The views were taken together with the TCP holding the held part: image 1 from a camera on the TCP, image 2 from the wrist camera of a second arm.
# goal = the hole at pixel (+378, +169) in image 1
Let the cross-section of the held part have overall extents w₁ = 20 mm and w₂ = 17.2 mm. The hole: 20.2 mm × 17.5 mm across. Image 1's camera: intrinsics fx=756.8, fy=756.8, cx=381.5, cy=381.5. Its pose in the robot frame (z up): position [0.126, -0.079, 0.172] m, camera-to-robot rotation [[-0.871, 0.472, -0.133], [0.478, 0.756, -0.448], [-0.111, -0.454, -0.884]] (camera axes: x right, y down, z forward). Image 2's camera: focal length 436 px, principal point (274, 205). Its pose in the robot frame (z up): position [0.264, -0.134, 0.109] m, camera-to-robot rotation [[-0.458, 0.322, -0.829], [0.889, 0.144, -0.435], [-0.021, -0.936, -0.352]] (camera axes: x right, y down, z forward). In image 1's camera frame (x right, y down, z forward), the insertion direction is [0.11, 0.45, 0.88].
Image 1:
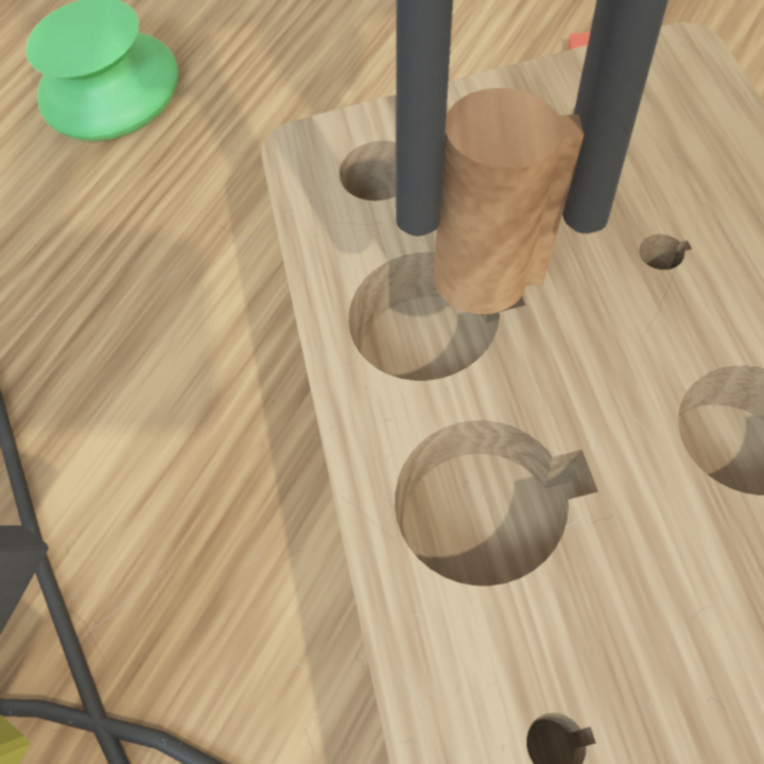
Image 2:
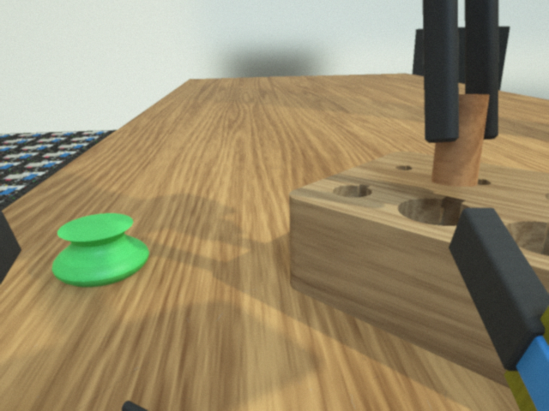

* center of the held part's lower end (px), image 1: (479, 276)
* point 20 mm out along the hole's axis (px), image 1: (366, 97)
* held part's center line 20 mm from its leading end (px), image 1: (492, 197)
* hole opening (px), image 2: (352, 190)
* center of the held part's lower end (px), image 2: (453, 182)
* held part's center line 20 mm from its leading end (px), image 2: (459, 132)
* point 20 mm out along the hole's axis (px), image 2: (354, 147)
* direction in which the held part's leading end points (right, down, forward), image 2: [-0.02, 0.97, 0.24]
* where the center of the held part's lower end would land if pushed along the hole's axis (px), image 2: (450, 204)
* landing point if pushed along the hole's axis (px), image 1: (479, 303)
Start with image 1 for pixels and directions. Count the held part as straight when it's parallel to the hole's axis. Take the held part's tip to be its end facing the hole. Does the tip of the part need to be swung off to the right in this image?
Yes.
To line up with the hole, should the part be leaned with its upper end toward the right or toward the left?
Its upper end should be leaned toward the left.
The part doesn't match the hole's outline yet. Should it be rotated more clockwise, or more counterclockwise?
It should be rotated more counterclockwise.
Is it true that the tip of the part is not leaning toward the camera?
No
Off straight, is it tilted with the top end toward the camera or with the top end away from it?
Top away
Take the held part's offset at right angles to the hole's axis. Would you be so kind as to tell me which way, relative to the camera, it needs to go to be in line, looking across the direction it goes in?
Away from the camera
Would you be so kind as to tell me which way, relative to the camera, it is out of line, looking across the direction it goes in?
Toward the camera
